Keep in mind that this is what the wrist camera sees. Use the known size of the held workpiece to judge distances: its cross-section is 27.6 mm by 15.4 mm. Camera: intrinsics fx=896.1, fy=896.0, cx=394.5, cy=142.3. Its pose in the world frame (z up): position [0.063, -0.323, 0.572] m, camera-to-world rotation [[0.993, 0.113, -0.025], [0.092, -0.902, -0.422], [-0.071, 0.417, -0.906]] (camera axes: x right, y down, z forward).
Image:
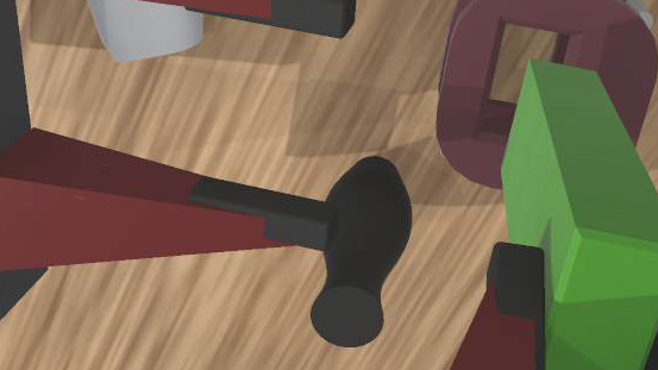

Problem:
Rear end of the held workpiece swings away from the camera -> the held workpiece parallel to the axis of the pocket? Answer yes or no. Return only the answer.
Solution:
Yes
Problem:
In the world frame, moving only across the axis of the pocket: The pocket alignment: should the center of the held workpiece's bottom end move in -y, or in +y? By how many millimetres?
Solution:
+y, 2.2 mm
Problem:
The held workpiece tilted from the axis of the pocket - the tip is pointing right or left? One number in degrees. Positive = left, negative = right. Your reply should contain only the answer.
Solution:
1
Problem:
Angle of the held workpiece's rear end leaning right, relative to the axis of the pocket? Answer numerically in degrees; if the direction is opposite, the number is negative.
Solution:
1
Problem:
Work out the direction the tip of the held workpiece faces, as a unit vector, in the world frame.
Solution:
[0.00, -0.06, -1.00]
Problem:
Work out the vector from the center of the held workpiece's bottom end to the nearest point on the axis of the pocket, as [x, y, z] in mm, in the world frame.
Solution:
[-4.1, 2.2, 0.0]
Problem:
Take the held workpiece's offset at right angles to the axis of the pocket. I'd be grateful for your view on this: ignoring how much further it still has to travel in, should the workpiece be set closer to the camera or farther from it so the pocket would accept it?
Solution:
closer
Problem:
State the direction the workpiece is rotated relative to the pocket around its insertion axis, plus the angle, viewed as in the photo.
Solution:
clockwise, 2°
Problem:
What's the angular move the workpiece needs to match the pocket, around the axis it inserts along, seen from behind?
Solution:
2 degrees counterclockwise
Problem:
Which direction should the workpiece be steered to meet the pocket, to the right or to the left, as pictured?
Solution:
It should be steered to the left.
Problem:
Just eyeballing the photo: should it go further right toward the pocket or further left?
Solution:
It should go further left.
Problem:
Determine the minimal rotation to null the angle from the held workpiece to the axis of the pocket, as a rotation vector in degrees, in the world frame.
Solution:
[4, 0, 0]
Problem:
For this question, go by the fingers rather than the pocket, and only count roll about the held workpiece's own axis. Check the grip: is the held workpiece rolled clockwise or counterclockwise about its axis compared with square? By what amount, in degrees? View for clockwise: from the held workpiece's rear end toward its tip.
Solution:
Clockwise, 4°
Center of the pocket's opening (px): [526, 87]
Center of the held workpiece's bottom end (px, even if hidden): [546, 119]
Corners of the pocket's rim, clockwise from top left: [506, 26], [574, 38], [546, 146], [481, 134]
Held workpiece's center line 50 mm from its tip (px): [572, 213]
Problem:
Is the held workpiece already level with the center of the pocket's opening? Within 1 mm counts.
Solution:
No
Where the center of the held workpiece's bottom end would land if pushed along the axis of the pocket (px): [542, 98]
